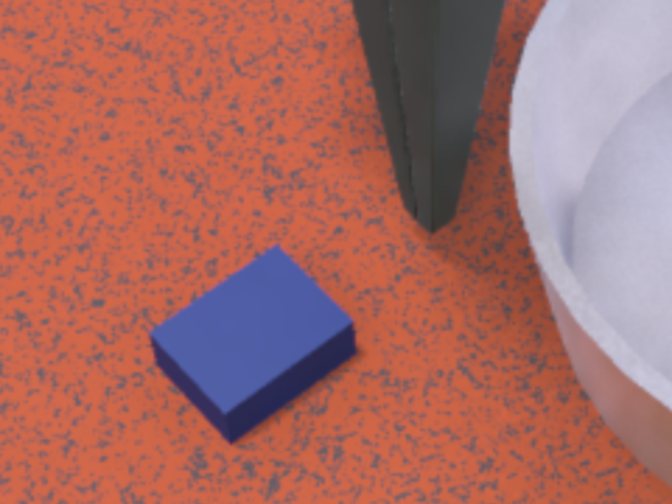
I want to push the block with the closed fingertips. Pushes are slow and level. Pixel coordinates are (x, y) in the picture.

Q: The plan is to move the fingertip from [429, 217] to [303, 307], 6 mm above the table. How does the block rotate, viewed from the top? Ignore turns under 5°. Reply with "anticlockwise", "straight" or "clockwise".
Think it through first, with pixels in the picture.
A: In the picture, it goes mostly left.
The center of mass is at [254, 343].
The push's line passes through the center of mass.
Pushing left, through the center of mass, slides it with almost no turn.
Answer: straight
